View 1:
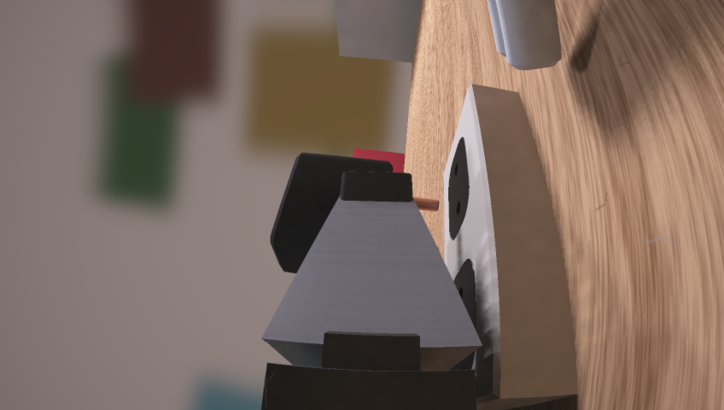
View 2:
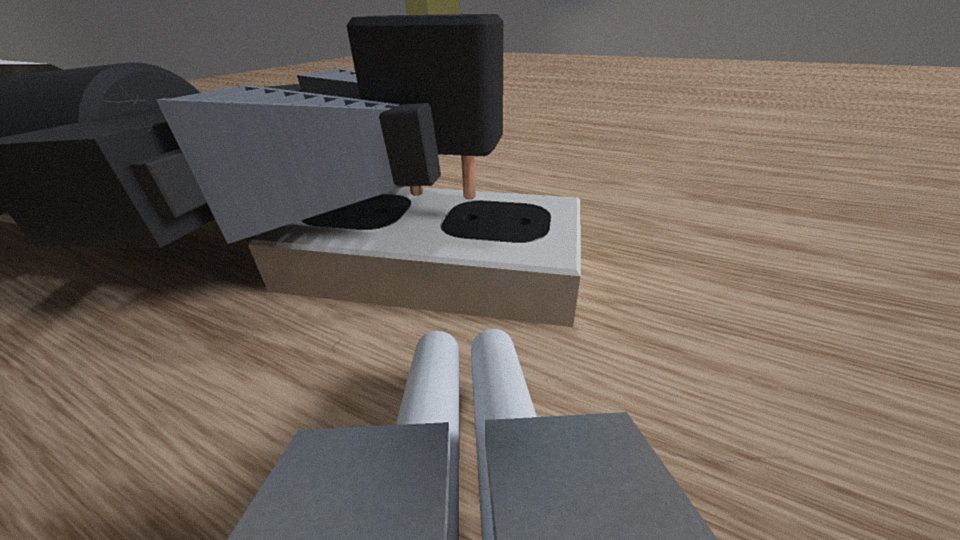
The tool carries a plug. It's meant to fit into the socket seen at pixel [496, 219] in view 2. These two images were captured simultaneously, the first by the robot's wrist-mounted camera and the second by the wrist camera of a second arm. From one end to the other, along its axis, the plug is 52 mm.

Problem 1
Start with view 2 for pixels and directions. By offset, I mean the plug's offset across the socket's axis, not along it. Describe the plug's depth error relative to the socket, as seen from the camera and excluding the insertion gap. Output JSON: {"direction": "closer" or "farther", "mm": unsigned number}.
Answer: {"direction": "farther", "mm": 5}

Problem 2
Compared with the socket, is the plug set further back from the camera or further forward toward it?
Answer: Further back

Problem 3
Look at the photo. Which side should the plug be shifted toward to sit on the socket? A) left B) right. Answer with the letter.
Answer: B
